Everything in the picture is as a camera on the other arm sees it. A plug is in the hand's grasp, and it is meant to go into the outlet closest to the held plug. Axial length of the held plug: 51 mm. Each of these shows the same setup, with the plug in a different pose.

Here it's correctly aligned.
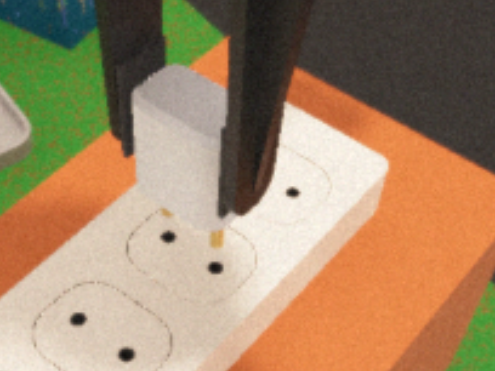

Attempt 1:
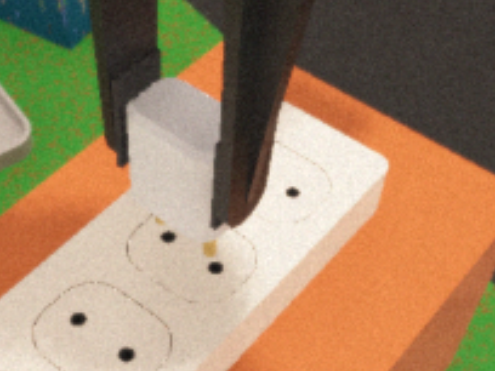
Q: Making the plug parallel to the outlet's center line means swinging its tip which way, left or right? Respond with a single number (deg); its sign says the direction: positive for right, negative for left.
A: 1
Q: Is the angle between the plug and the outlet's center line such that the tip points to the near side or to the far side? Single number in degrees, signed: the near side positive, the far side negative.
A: -1
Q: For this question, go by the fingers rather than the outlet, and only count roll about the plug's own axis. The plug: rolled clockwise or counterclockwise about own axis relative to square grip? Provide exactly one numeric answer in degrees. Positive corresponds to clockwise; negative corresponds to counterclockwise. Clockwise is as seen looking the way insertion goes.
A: 0
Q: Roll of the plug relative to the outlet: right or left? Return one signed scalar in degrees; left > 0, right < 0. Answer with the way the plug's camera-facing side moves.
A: 0
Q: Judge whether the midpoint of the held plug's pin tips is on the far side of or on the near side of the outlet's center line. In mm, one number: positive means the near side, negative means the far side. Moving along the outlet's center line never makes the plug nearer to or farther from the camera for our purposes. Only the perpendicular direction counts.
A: -0.4
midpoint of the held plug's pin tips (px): [185, 236]
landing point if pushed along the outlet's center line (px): [185, 251]

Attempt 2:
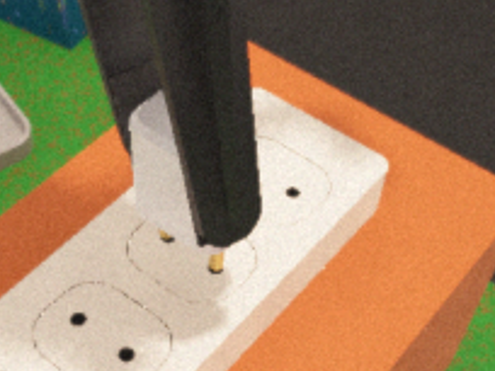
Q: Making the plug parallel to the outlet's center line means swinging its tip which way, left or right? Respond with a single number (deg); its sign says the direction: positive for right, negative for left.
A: 0
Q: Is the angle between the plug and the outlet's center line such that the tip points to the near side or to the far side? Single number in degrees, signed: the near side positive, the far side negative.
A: 0
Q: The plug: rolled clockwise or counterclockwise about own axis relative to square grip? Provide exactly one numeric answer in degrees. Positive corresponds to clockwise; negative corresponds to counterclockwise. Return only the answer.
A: -22
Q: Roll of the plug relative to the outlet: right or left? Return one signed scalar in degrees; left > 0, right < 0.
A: -1
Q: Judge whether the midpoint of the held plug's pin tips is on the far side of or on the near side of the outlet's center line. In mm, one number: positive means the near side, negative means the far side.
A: 6.7
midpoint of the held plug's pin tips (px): [191, 249]
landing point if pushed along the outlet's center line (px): [190, 269]

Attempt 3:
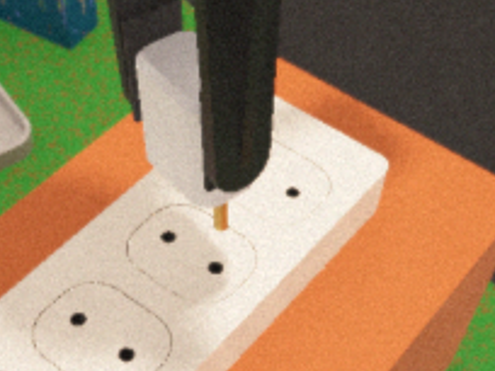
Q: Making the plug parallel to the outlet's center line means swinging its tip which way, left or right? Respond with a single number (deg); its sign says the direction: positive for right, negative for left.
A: -3
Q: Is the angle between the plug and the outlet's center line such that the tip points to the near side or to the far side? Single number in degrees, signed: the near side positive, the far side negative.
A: 3
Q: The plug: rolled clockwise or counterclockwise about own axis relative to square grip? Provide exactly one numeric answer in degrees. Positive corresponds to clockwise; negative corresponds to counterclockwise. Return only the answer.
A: 0
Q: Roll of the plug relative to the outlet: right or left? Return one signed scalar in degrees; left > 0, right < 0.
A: 15
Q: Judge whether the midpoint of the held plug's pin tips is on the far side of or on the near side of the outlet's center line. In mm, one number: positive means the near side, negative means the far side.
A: -0.5
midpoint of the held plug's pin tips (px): [201, 208]
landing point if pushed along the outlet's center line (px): [200, 251]

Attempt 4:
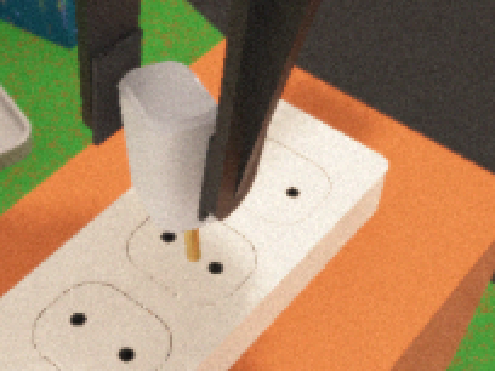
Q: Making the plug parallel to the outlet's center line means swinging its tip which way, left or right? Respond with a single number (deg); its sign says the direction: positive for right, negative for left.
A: -4
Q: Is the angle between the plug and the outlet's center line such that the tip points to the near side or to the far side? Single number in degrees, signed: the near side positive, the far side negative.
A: 9
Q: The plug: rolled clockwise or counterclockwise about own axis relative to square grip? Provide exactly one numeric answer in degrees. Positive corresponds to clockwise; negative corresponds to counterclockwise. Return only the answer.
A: 29
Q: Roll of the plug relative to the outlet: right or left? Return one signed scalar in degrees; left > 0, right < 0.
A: 28
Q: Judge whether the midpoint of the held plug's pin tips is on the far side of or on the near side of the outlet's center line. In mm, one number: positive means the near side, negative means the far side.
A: 3.8
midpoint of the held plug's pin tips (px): [182, 238]
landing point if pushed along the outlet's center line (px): [182, 261]

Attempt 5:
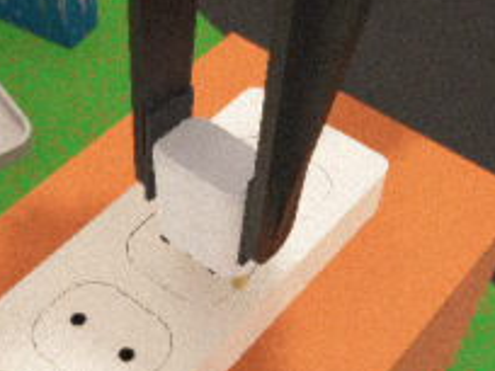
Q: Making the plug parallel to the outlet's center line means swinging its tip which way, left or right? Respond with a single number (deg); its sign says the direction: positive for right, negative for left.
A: -2
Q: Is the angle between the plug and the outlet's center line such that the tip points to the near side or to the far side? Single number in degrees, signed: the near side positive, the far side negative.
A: -2
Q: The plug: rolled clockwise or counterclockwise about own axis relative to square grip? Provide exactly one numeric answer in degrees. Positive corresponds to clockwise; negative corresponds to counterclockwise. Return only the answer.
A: 0
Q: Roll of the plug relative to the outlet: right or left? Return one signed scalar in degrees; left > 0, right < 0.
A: 2
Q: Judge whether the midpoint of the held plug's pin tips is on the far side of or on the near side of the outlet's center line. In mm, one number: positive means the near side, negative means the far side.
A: 6.2
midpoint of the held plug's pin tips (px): [215, 268]
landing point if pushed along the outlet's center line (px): [215, 268]
